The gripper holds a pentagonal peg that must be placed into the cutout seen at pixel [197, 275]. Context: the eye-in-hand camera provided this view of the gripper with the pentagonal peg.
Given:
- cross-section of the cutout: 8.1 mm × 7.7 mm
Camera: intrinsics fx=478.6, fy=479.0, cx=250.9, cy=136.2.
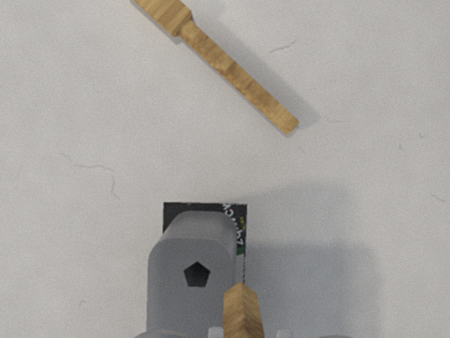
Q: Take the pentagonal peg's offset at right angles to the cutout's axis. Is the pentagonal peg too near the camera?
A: Yes

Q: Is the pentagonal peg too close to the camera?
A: Yes.

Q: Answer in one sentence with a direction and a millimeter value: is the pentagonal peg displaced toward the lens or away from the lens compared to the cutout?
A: It is displaced 12.2 mm toward the lens.

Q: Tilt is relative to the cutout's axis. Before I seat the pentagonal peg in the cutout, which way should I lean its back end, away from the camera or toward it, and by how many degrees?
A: Away from the camera, by 4.4 degrees.

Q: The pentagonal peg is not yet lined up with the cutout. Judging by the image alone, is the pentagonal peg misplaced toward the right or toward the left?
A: Toward the right

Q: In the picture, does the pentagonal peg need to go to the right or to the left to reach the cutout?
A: It needs to go to the left.

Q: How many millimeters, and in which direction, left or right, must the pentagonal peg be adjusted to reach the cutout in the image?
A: 11.6 mm, left

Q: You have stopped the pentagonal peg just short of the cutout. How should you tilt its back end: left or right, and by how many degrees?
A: Left, 2.4°

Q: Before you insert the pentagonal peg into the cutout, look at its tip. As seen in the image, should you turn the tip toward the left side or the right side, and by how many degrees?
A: The right side, 2.4 degrees
